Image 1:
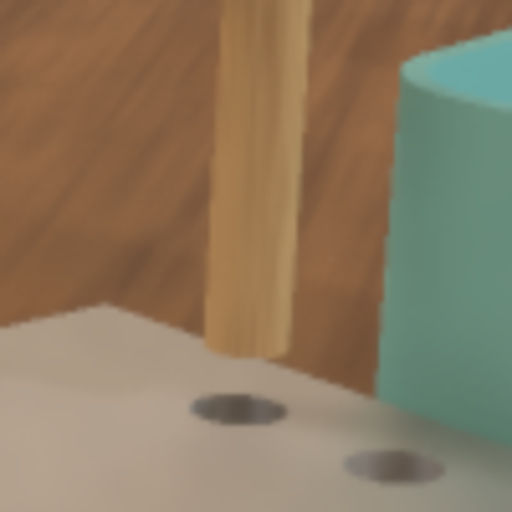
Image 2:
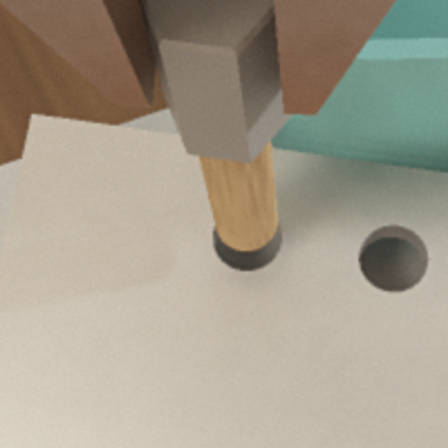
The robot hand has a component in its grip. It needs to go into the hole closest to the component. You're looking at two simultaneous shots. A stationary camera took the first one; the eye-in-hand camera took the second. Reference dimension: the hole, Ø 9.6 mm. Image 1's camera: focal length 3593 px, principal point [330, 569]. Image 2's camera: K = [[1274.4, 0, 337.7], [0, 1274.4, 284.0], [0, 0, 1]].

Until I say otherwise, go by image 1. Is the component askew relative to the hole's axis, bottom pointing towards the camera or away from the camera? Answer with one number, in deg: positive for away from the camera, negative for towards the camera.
0

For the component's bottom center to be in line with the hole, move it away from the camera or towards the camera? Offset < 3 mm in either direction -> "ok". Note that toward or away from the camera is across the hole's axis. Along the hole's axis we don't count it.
ok

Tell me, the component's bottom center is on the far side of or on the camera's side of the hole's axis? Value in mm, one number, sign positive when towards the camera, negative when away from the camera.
-0.2

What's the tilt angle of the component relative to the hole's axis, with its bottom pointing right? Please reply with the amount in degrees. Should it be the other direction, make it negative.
0
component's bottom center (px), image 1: [246, 346]
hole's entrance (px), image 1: [238, 410]
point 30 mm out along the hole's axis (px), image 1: [257, 106]
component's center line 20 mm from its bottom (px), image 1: [258, 143]
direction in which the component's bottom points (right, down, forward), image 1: [-0.07, 0.93, 0.35]
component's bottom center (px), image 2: [246, 220]
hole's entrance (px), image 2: [247, 237]
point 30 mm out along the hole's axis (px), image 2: [235, 160]
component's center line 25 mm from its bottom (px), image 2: [235, 153]
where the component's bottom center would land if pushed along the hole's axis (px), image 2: [248, 235]
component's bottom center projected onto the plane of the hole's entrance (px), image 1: [242, 409]
